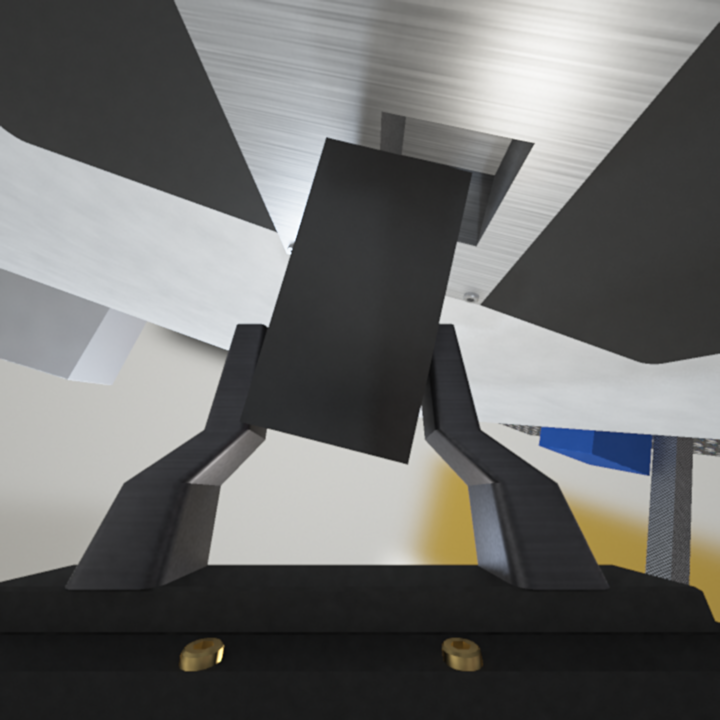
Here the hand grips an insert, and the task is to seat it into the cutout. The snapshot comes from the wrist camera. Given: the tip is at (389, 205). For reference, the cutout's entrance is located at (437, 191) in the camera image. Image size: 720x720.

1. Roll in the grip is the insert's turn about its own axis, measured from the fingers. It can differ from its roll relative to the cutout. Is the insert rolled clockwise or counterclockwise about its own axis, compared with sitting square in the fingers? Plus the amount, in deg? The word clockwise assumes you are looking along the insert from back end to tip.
clockwise, 1°

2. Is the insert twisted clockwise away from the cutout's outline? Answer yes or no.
Yes

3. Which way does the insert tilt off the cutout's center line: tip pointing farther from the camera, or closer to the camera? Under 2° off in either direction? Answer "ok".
closer

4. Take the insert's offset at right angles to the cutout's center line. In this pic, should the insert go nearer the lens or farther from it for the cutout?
Nearer

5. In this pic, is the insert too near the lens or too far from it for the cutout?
Too far

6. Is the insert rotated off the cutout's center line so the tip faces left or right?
left

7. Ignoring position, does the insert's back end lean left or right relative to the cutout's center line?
right

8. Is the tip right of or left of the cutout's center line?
left

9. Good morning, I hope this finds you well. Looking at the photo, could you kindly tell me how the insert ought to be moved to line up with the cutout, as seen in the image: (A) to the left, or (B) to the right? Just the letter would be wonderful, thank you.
B
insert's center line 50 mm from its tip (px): (345, 374)
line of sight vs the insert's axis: 53°
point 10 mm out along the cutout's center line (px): (428, 220)
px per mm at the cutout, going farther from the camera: 3.1
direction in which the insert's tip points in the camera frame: [0.24, -0.96, 0.13]
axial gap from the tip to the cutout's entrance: 6.2 mm
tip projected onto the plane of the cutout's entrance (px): (395, 188)
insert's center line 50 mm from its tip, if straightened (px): (331, 367)
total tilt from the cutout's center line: 7°
